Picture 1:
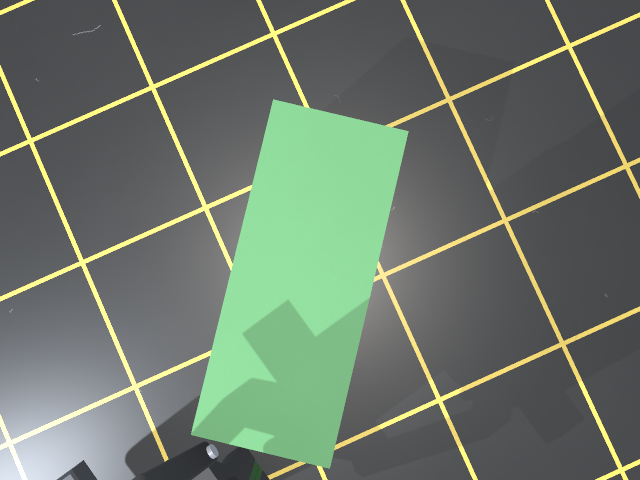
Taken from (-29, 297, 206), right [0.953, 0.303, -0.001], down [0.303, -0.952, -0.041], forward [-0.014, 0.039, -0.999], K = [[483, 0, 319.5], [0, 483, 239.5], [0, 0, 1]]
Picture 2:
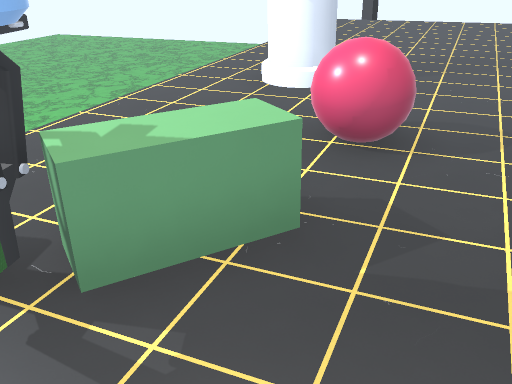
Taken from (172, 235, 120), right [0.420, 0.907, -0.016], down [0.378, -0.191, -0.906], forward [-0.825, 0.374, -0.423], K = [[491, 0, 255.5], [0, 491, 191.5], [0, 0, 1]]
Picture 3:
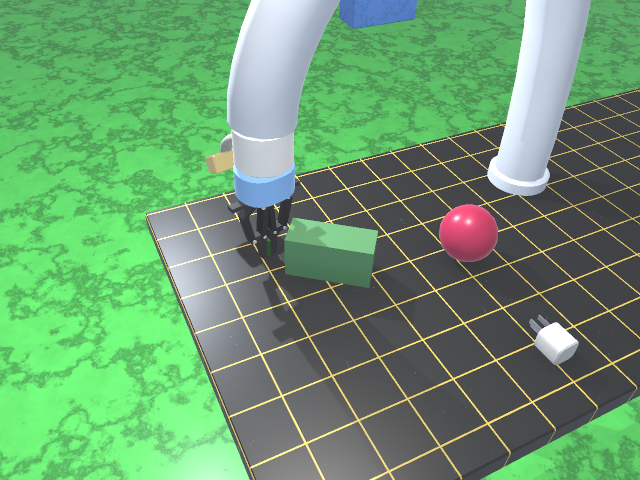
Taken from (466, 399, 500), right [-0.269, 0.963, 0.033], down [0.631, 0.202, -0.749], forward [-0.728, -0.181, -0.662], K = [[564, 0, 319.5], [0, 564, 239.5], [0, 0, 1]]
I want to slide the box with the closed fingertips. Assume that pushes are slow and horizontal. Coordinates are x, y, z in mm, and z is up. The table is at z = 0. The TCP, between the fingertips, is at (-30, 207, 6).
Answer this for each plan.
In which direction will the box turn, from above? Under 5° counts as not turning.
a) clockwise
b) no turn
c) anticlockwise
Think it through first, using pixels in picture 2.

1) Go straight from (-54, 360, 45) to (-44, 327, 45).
Center of mass: (179, 183)
Path: (292, 117) to (243, 131)
The line of the push goes through the center of mass.
That leaves almost no lever to turn it.
Answer: b
